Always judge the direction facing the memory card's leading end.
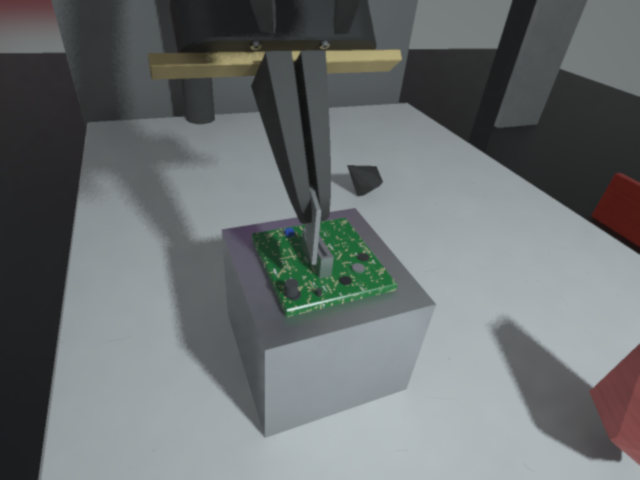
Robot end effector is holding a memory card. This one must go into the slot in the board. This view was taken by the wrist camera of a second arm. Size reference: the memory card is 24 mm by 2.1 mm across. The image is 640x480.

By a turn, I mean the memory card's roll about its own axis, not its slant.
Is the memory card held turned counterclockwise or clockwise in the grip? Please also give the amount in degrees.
12° counterclockwise

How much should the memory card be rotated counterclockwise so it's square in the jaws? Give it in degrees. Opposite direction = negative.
-12
